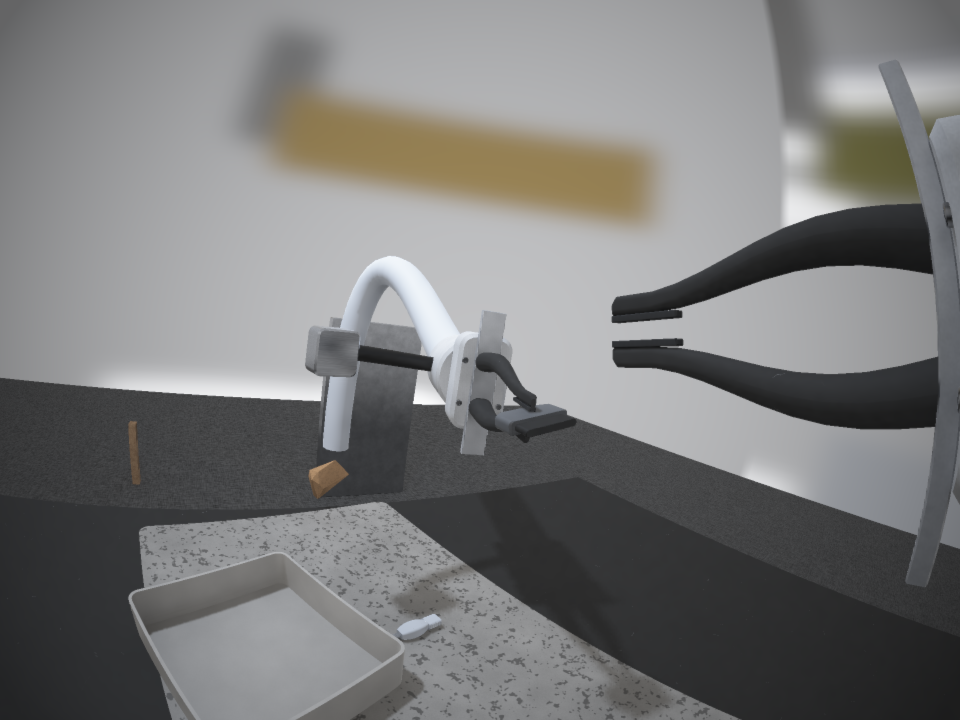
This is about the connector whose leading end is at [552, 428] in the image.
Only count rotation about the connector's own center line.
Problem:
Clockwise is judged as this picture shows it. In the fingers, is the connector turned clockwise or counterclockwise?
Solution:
counterclockwise
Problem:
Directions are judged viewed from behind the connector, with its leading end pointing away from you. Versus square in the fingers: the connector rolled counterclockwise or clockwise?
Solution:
clockwise
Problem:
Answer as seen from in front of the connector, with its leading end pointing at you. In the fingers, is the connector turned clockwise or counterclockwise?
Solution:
counterclockwise
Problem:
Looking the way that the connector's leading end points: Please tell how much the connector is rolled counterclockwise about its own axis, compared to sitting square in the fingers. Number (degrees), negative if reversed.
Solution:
-13
